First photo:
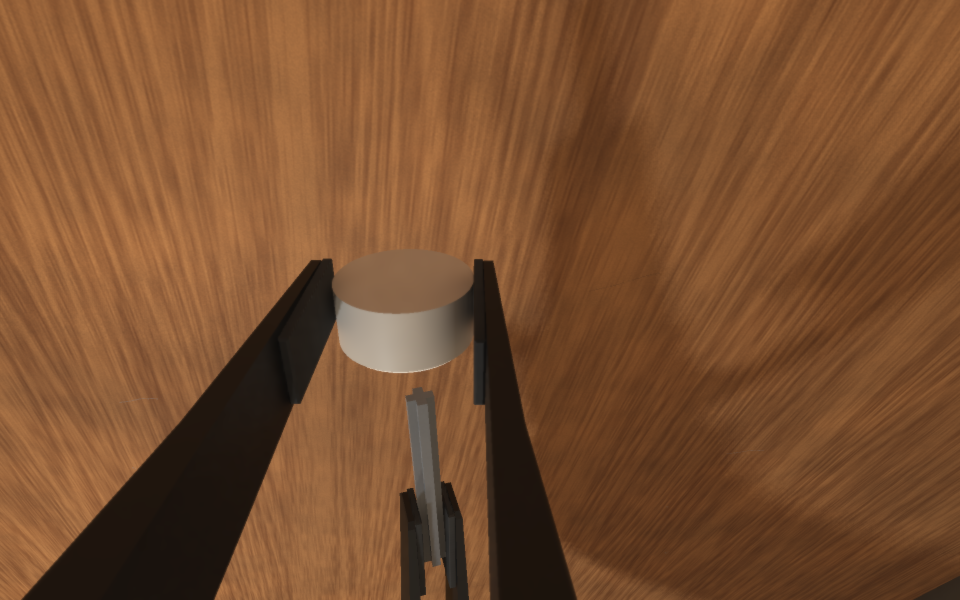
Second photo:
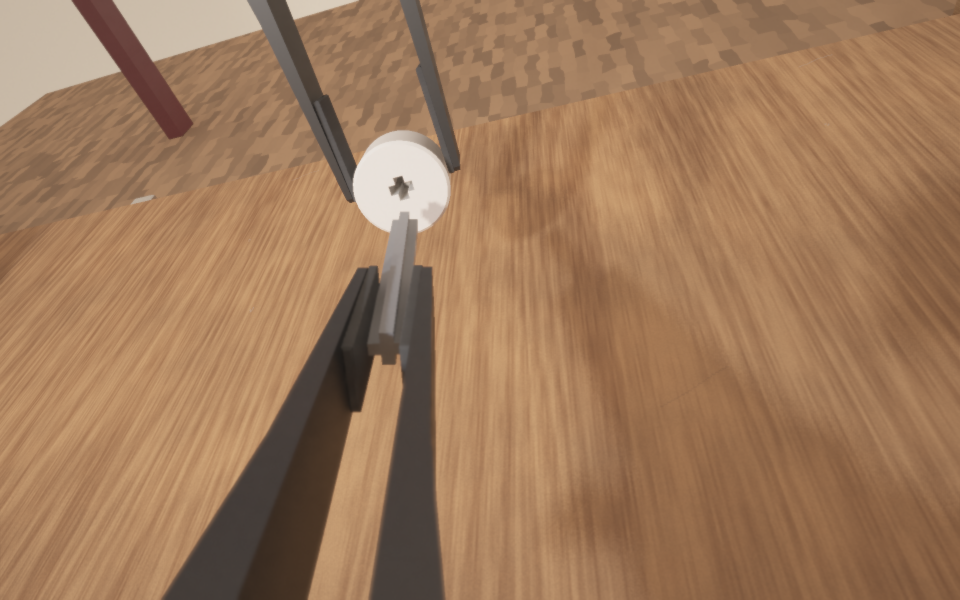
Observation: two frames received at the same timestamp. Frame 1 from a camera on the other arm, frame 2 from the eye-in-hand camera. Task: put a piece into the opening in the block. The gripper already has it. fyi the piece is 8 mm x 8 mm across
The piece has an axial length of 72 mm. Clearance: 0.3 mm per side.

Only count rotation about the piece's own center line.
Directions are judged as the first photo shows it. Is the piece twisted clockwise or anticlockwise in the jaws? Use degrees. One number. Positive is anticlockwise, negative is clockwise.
0
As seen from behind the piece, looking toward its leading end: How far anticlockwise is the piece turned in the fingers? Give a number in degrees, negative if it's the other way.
0
